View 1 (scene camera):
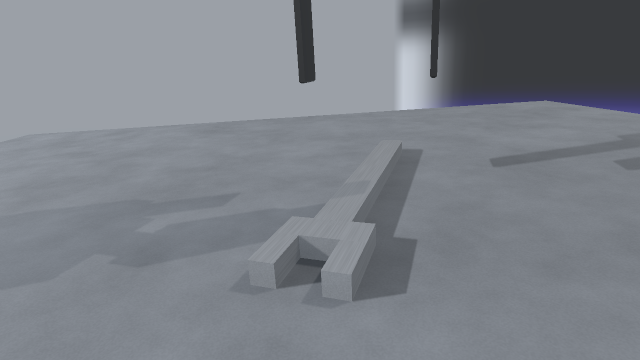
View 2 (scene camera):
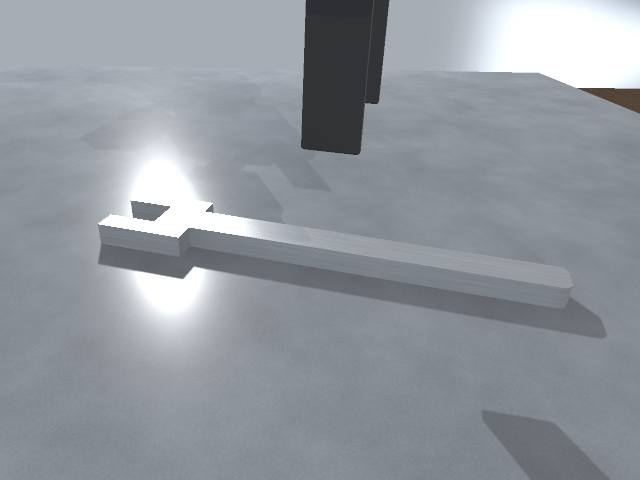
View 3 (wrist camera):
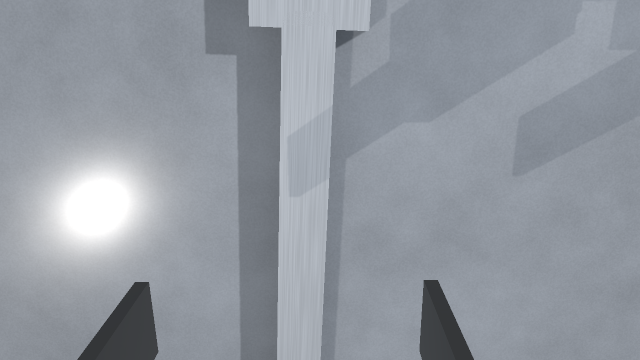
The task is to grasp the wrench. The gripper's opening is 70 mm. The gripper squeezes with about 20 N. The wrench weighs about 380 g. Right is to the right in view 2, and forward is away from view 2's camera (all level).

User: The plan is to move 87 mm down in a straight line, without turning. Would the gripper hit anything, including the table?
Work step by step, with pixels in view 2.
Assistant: Path of the gripper's tip: (345, 123) to (332, 294)
Height above the table: 68 mm to -19 mm
After 70 mm, a finger hits the table at (328, 226).
Answer: Yes
